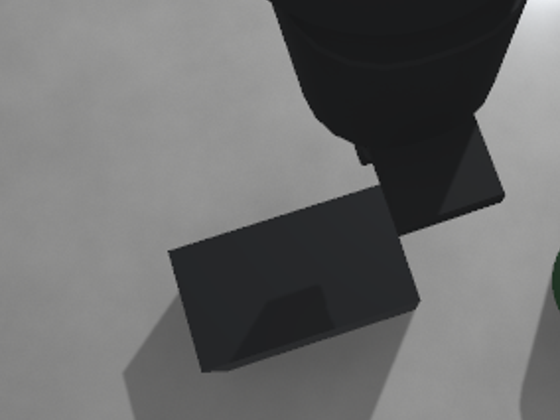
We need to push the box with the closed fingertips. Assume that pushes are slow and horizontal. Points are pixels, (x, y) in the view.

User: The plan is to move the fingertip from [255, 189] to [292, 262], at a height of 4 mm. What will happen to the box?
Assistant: It slides along with almost no turn.
